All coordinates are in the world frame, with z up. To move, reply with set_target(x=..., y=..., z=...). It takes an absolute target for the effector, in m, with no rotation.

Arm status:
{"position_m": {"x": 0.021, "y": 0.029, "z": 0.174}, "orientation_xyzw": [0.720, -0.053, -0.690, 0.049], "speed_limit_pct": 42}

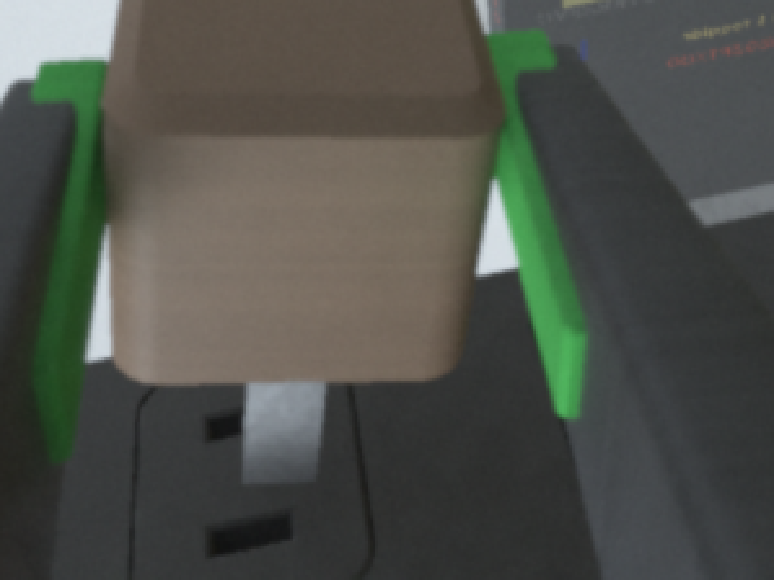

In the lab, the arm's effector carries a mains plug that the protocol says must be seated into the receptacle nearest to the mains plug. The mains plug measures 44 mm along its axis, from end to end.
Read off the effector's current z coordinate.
0.174 m
